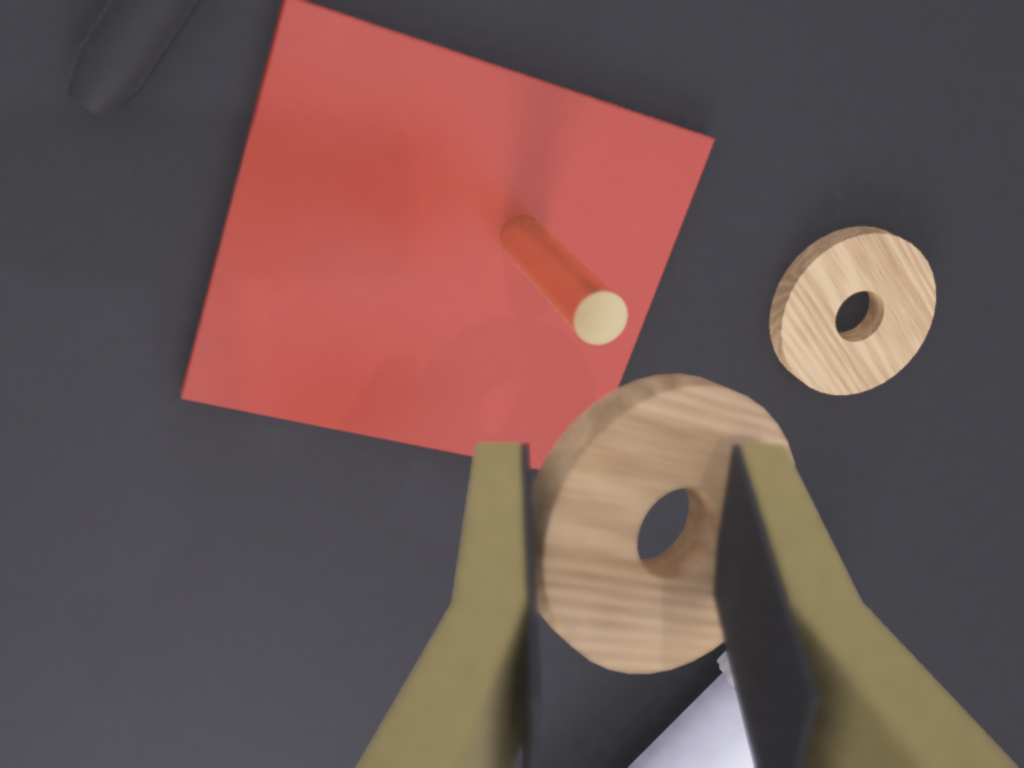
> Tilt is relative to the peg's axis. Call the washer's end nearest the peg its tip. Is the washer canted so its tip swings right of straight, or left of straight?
Left

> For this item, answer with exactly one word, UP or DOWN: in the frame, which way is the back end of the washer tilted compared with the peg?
UP

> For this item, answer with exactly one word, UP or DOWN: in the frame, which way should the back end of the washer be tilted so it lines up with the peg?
DOWN

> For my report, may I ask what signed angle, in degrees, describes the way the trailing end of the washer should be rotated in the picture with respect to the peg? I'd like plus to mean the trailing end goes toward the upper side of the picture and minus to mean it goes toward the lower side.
-6°

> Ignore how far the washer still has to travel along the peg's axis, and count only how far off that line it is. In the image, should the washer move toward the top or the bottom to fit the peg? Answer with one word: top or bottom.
top

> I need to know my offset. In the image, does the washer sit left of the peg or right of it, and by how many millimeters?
Left of it, 8 mm

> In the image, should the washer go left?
No
